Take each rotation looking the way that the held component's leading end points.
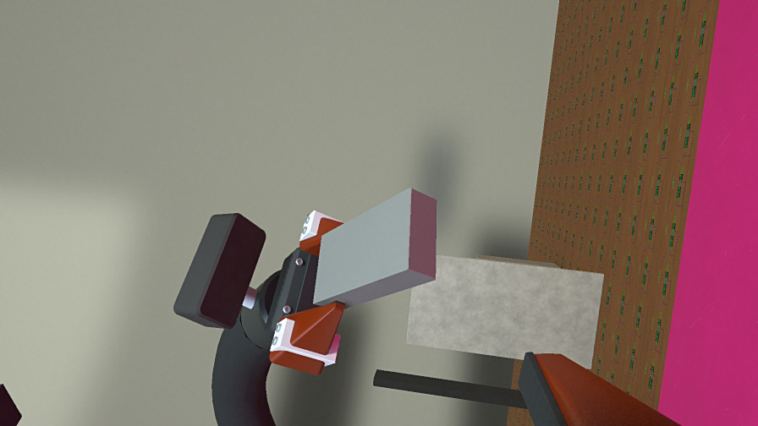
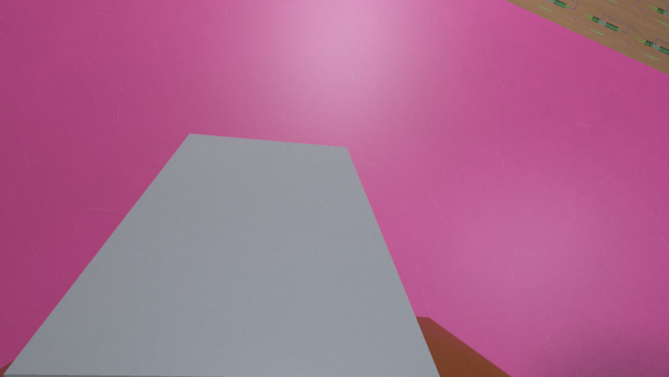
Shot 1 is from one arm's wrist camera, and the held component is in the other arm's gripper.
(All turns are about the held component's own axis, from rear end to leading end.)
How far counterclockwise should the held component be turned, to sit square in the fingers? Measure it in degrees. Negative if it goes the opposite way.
6

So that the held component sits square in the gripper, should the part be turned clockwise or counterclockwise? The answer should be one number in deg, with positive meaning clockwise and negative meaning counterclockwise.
-6
